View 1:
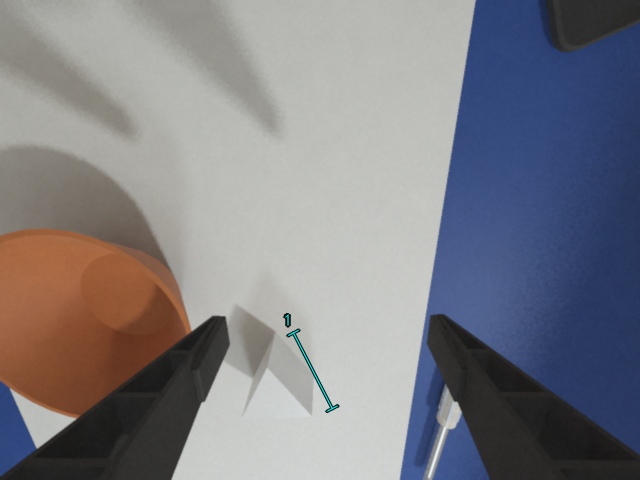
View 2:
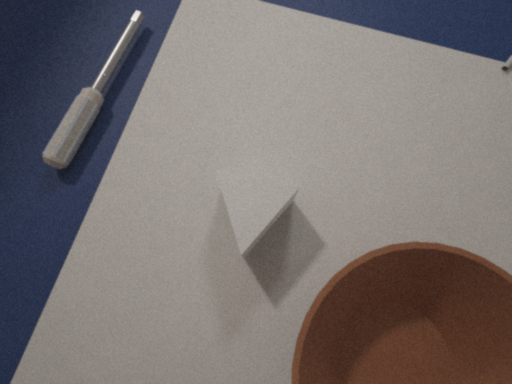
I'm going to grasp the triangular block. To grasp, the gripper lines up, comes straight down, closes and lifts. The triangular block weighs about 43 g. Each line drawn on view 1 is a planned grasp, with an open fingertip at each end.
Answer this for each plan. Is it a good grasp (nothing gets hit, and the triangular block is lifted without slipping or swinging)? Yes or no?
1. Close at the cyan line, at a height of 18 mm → No
